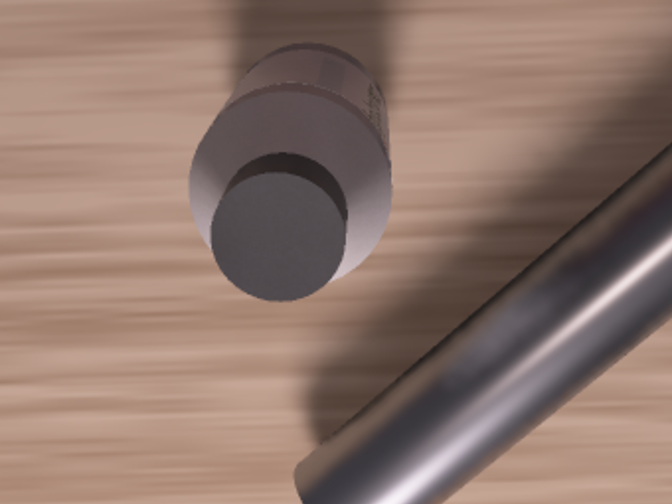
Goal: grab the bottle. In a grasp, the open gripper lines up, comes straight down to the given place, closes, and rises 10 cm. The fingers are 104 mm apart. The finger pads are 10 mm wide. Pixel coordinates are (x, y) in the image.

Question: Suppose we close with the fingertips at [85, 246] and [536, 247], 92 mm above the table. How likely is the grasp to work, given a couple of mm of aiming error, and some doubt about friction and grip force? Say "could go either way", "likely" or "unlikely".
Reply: could go either way
